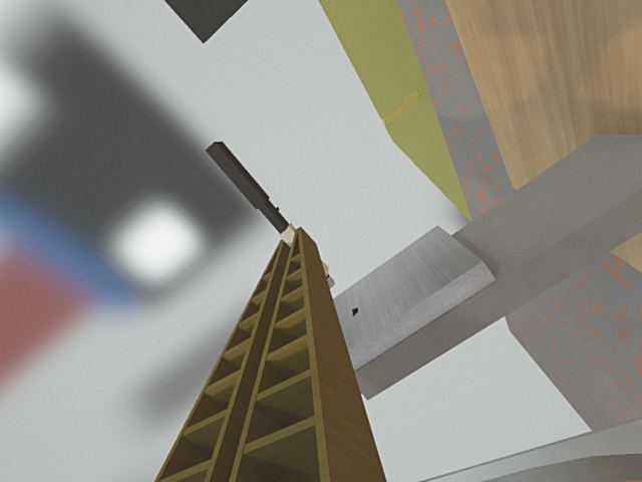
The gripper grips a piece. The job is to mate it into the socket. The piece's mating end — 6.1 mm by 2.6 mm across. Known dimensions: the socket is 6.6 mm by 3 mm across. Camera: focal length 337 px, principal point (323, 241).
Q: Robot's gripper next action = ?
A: It's lined up and straight, so slide it straight in.
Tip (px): (332, 284)
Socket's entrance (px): (355, 311)
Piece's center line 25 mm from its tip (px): (297, 243)
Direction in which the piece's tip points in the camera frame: [0.62, 0.75, 0.22]
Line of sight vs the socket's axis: 65°
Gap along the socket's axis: 17.2 mm
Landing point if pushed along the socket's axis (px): (355, 311)
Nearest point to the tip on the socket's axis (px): (332, 284)
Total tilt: 0°
